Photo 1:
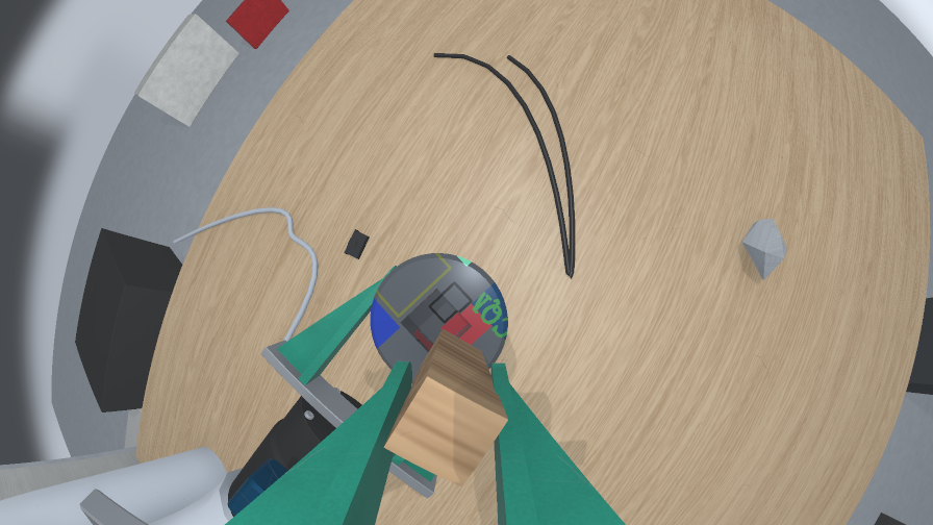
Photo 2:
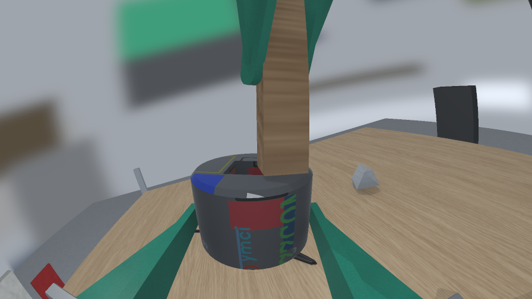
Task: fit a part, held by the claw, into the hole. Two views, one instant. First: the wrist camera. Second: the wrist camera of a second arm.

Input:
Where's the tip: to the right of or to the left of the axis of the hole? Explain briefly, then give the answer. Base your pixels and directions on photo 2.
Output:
Tip at (281, 169), hole at (250, 167)
Gap along the axis ≈ 1.0 mm
Pushed straight in, it lands at (281, 171)
Its miss has a component of 30.5 px to the right
Scale that way ≈ 2.17 px/mm
Offset = 30.5 / 2.17 = 14.1 mm
Answer: right
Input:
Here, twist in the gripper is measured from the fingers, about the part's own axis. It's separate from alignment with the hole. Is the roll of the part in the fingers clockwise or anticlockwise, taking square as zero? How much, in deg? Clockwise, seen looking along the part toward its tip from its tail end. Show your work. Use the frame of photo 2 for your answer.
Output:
Across its tip, its midline runs from (260, 170) to (300, 167)
Square in the fingers, that would run from (265, 173) to (294, 165)
So it's rolled about 30° clockwise
Answer: clockwise, 30 degrees
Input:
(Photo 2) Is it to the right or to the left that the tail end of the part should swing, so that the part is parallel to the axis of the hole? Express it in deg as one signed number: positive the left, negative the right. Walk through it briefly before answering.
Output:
Tip at (281, 169)
50 mm back along its center line: (280, 56)
If it were straight, that would be at (280, 54)
The difference has a component of 0.7 px to the right
At about 2.32 px/mm, that's 0.7 / 2.32 = 0.3 mm
Its tail end leans asin(0.3 / 50) = 0° that way
Answer: 0
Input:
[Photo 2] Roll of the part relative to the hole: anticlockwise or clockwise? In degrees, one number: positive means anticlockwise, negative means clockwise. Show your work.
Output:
Across its tip, its midline runs from (260, 170) to (300, 167)
Matched to the hole, that would run from (260, 168) to (301, 169)
So it's rolled about 17° anticlockwise
Answer: 17
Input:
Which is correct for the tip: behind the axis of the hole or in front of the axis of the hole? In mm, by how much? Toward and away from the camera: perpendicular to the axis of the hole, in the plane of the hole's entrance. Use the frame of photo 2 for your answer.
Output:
in front, 6.8 mm
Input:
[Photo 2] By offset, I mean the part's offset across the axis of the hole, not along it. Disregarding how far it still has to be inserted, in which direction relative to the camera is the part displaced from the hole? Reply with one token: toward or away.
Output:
toward
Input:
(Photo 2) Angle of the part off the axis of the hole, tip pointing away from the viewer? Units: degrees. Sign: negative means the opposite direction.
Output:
-4
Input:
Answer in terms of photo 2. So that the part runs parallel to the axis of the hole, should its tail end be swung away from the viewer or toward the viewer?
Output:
toward
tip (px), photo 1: (450, 359)
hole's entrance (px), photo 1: (435, 324)
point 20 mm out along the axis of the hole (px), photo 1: (429, 333)
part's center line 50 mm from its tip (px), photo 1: (447, 396)
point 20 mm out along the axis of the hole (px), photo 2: (249, 125)
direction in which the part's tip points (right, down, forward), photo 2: [0.01, 0.99, 0.15]
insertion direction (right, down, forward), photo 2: [0.02, 0.98, 0.22]
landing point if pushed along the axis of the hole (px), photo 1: (451, 358)
